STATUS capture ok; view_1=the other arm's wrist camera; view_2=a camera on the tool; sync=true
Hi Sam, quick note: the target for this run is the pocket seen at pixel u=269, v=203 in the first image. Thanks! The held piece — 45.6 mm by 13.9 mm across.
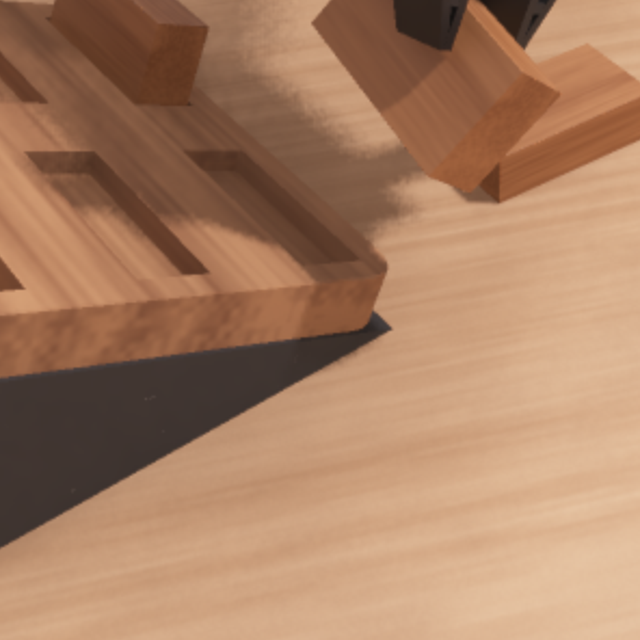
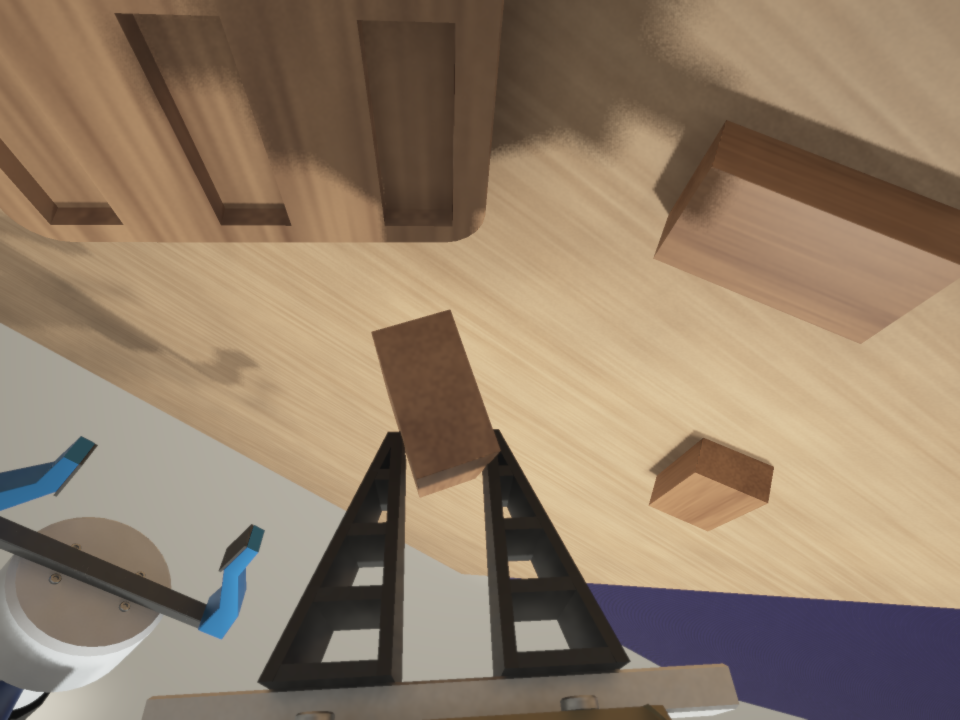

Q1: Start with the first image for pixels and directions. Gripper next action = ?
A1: Swing the held piece's tail end 21° to the left and 3° toward the viewer, pivoting on its leading end. Move the held piece 16.4 mm to the left and 18.4 mm away from the viewer. Then push it straight in.
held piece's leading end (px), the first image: (388, 106)
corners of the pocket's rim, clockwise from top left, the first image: (182, 150), (241, 149), (362, 260), (301, 265)
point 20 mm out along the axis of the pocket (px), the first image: (296, 121)
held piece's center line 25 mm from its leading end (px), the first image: (473, 8)
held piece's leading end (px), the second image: (413, 360)
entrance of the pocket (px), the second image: (413, 142)
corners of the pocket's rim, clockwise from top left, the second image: (356, 20), (455, 22), (452, 226), (384, 226)
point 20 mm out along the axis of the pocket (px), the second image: (412, 217)
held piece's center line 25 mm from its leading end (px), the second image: (451, 476)
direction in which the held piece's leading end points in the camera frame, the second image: [-0.33, -0.91, 0.25]
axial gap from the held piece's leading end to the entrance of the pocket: 36.3 mm
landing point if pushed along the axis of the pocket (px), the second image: (415, 228)
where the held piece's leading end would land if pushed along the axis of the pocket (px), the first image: (331, 265)
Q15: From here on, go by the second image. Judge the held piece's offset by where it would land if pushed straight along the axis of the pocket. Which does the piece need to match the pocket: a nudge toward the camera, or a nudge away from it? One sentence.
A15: It needs a nudge toward the camera.
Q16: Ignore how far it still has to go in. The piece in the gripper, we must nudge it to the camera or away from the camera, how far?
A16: To the camera, 24.7 mm.
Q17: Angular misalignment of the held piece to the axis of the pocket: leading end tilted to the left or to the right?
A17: left
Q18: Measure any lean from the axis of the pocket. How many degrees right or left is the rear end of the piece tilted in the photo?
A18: 18° right.
